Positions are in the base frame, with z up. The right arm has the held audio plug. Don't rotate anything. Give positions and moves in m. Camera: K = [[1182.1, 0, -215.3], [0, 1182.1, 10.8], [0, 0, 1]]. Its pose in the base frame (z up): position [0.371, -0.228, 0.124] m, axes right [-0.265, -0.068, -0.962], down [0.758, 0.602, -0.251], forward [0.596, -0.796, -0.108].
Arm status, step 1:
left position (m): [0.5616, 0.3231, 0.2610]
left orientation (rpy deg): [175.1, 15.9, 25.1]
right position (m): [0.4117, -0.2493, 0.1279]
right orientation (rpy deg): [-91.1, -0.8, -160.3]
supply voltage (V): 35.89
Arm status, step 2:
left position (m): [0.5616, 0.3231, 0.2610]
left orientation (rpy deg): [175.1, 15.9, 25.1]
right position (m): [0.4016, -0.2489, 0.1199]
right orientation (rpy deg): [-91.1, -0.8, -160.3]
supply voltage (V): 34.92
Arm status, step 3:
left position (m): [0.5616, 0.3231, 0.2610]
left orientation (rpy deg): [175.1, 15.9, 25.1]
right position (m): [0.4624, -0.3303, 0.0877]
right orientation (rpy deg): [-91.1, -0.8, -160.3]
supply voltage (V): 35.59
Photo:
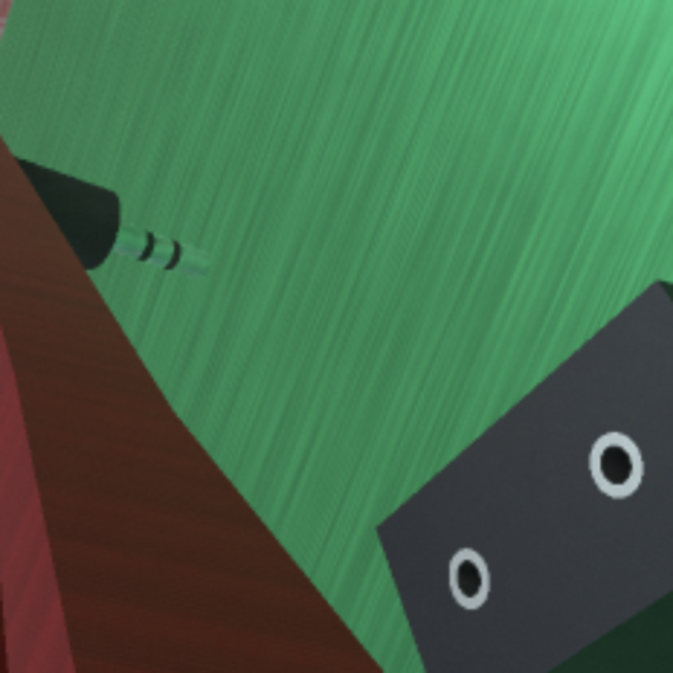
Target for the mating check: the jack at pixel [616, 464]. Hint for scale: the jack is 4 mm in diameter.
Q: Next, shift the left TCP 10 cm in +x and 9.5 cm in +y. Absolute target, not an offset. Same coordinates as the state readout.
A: [0.6616, 0.4181, 0.2610]
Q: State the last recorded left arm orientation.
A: [175.1, 15.9, 25.1]
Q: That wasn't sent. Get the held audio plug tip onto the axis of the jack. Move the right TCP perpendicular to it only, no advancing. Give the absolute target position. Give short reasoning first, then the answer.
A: Now at [0.4624, -0.3303, 0.0877]
Move by [-0.0074, 0.0215, 0.0000]
x: 0.4624 - 0.0074 = 0.4550
y: -0.3303 + 0.0215 = -0.3088
z: 0.0877 + 0.0000 = 0.0877
Final answer: [0.4550, -0.3088, 0.0877]
